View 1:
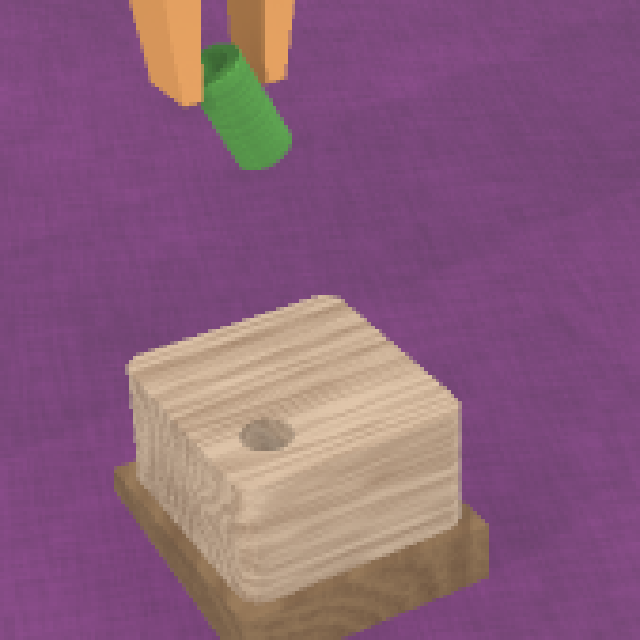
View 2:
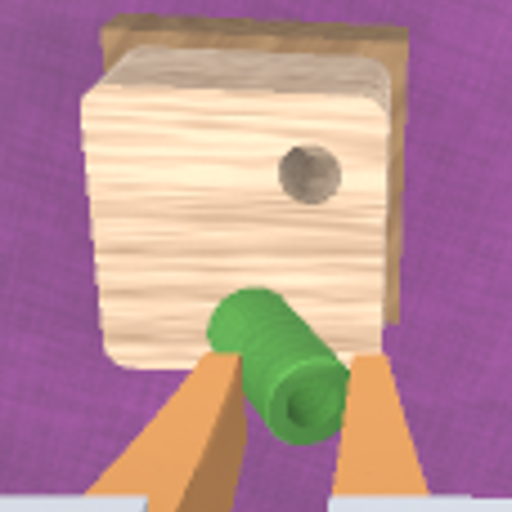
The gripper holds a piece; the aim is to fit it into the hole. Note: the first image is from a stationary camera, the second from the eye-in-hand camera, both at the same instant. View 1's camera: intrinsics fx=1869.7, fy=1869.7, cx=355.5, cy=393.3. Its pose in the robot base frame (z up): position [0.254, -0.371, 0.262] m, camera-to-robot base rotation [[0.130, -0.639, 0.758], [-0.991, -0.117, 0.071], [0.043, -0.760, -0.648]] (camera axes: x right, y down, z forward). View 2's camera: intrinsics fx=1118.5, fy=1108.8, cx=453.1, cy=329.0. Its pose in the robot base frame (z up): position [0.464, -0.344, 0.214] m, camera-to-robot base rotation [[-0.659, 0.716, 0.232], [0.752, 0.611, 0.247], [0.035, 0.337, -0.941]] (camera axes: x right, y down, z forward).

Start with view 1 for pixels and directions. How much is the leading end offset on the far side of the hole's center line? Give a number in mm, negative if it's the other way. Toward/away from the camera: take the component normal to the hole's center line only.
-0.6
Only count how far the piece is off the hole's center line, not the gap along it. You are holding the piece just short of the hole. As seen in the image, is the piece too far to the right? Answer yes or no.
Yes
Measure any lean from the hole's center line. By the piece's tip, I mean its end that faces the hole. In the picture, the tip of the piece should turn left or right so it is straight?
left
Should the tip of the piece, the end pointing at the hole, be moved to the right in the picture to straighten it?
No
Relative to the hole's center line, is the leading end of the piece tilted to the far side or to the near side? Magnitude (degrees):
Far side, 14 degrees
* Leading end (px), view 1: [263, 148]
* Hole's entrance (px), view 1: [266, 435]
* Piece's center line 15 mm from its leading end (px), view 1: [223, 82]
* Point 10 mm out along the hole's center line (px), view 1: [264, 389]
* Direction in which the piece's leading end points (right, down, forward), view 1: [0.39, 0.59, 0.70]
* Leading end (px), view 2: [250, 326]
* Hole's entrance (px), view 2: [309, 174]
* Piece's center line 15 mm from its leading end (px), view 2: [298, 385]
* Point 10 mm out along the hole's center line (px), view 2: [304, 196]
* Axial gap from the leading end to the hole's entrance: 57.7 mm
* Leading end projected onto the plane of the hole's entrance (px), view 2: [298, 164]
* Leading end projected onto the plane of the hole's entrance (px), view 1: [279, 436]
